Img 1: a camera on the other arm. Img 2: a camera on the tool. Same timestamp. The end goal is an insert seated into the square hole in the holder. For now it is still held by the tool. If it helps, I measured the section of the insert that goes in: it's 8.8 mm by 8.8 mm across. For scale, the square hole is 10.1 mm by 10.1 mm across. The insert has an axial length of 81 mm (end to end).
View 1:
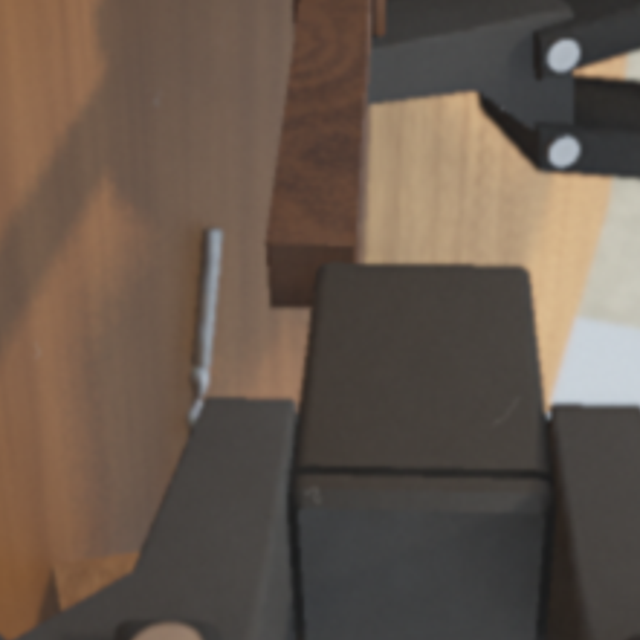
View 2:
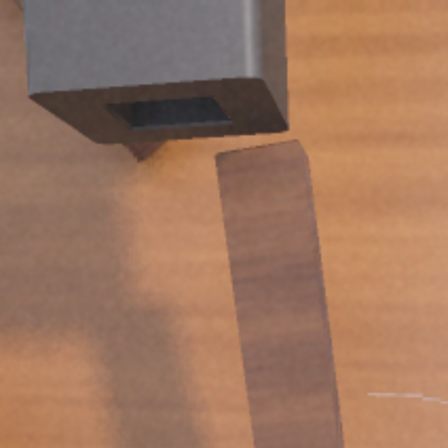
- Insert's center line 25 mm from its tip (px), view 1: (325, 133)
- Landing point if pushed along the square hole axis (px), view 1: (310, 288)
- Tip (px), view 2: (262, 153)
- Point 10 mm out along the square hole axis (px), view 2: (174, 221)
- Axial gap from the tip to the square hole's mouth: 1.9 mm
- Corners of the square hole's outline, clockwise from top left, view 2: (102, 105), (210, 97), (230, 123), (133, 130)
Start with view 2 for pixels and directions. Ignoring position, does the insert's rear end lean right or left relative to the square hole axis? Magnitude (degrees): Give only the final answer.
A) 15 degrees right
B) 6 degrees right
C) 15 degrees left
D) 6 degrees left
B
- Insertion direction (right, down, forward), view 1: [-0.05, 0.53, -0.84]
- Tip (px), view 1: (311, 277)
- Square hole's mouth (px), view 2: (169, 114)
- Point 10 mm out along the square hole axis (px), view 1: (422, 290)
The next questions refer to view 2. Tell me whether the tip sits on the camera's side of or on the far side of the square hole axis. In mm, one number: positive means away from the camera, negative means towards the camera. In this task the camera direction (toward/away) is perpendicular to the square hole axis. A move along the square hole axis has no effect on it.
9.5
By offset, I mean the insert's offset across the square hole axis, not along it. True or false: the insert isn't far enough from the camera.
False
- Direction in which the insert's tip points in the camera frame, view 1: [-0.04, 0.61, -0.79]
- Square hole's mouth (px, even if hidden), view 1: (422, 349)
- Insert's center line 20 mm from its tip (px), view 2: (287, 341)
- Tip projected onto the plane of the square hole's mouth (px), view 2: (262, 135)
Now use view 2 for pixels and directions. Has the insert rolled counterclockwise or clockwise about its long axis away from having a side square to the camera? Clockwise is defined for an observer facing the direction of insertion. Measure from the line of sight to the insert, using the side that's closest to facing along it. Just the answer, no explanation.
Counterclockwise
